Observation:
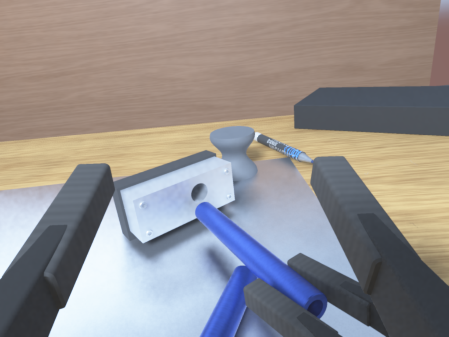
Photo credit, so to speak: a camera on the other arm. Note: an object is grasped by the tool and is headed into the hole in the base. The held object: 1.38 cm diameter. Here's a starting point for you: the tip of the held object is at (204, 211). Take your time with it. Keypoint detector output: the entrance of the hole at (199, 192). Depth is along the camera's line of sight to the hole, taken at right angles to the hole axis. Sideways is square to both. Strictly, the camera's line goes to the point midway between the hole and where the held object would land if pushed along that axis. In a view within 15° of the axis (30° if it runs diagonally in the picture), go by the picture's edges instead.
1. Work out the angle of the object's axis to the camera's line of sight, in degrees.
31
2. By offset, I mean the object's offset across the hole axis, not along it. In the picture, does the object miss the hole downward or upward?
It misses downward in the picture.
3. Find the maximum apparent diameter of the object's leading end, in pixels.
20
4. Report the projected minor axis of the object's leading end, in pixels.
17
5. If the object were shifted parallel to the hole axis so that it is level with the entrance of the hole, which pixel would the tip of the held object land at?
(195, 205)
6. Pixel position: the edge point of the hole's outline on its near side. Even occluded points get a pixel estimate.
(192, 188)
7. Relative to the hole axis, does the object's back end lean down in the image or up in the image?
Down
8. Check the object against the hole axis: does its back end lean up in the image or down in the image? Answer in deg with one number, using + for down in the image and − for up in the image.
+5
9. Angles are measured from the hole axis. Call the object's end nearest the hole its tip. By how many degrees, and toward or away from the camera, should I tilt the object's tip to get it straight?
11 degrees, toward the camera.
